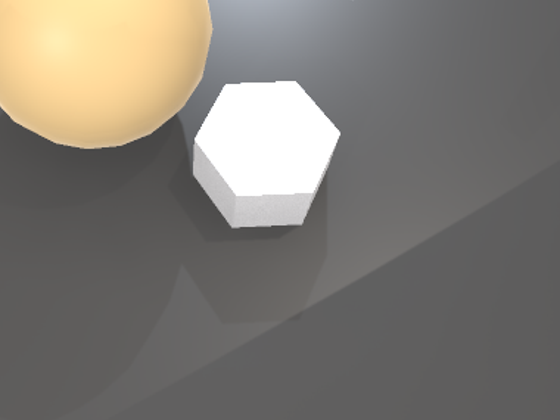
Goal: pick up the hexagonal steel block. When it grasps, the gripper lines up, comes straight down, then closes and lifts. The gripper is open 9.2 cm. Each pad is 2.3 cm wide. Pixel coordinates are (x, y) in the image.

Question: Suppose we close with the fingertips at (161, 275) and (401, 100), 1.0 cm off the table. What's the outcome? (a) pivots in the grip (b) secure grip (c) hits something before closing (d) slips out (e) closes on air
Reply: b
